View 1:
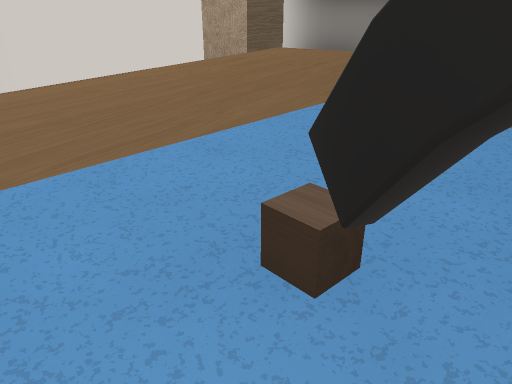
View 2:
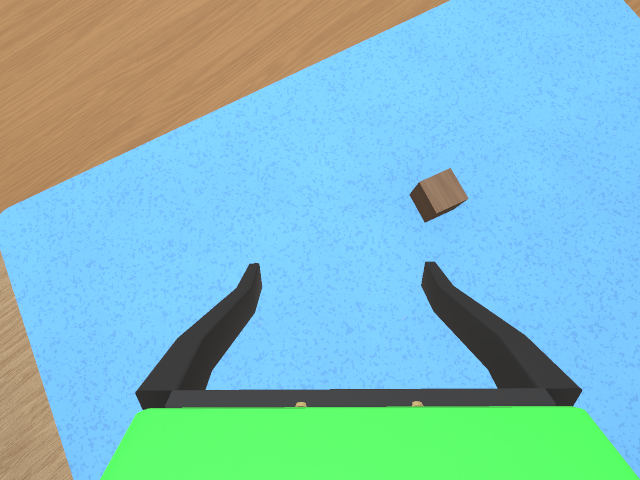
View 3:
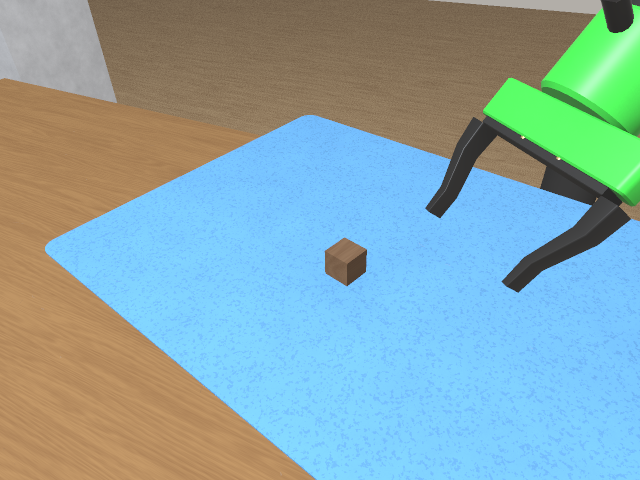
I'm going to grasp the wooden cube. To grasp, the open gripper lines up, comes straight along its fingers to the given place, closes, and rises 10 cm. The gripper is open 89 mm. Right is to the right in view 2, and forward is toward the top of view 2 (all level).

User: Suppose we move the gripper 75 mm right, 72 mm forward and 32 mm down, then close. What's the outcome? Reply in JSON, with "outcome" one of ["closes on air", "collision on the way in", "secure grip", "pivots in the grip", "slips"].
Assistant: {"outcome": "closes on air"}

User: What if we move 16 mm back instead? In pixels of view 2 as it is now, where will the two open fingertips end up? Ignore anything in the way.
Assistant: (259, 305) and (424, 304)

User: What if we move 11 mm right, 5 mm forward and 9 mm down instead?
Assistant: (283, 268) and (436, 266)

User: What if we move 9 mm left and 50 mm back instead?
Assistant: (239, 372) and (411, 371)

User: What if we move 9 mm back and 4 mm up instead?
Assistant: (258, 291) and (426, 289)
